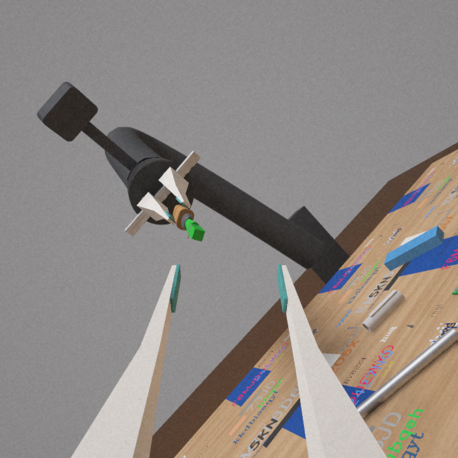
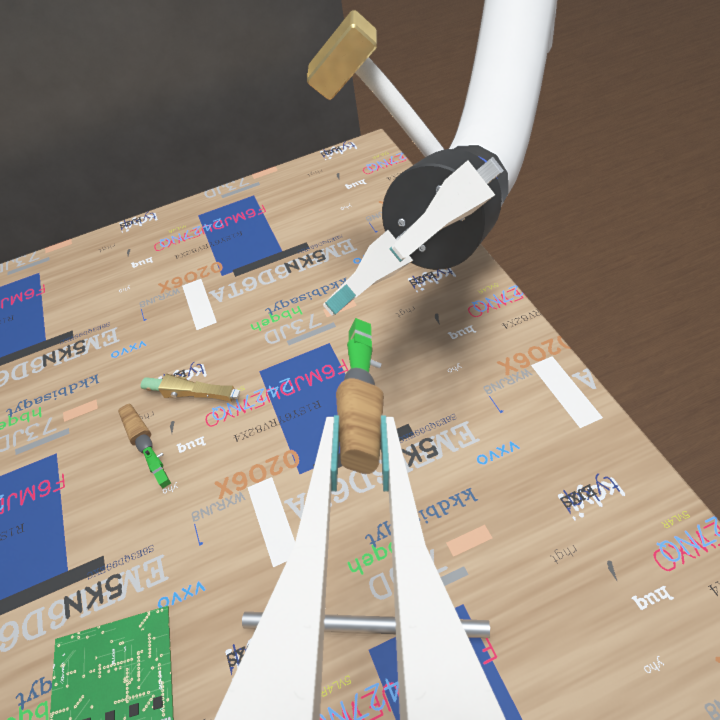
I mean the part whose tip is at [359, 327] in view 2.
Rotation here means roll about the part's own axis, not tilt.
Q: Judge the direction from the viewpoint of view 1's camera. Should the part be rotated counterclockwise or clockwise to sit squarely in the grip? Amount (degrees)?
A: 23.8° clockwise
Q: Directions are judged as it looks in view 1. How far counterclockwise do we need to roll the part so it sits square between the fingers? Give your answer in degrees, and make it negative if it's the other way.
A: -23.8
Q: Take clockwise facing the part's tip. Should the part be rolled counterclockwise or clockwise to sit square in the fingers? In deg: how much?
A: 23.8° clockwise
